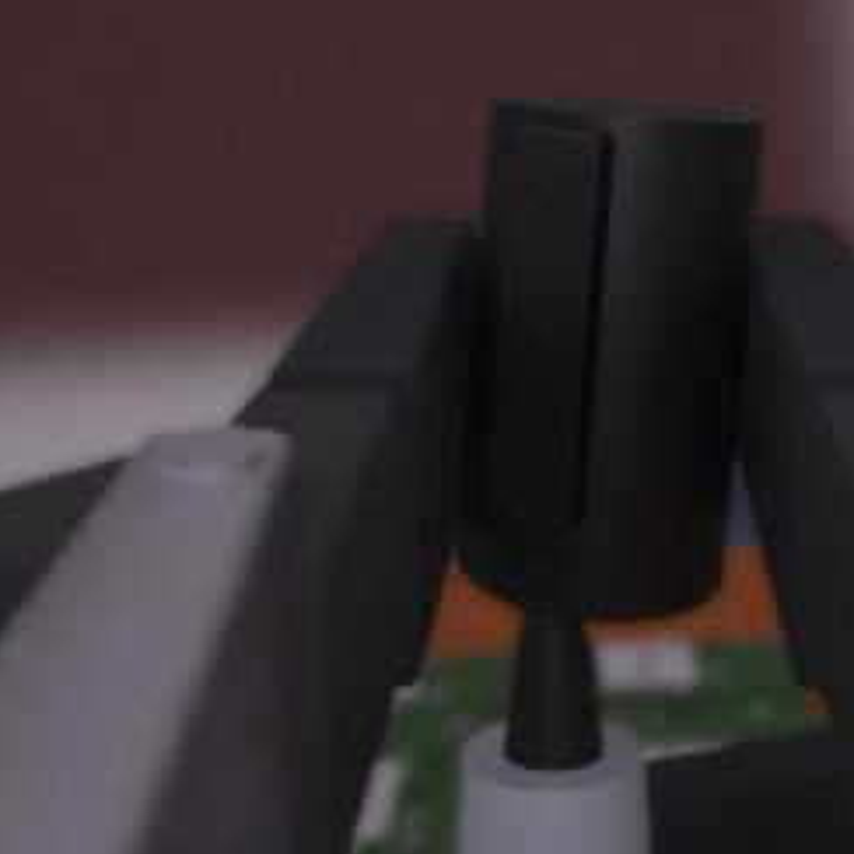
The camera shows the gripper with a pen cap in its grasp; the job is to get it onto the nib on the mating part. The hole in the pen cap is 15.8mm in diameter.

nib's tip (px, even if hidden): (553, 593)
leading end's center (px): (588, 564)
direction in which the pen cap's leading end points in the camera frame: [-0.08, 0.99, 0.07]
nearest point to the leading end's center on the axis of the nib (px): (553, 564)
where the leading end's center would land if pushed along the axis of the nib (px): (588, 594)
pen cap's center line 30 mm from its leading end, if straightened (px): (587, 154)
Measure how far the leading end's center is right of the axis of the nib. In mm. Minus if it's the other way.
2.6
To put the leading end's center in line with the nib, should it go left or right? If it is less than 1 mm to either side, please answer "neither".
left
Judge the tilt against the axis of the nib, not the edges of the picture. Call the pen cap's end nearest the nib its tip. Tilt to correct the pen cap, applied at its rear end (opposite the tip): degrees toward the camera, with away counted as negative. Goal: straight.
-7.5°
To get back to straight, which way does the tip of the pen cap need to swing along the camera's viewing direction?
Toward the camera
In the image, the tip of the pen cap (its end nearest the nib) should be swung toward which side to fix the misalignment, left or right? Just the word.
right
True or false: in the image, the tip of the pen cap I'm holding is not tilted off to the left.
False
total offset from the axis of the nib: 2.6 mm
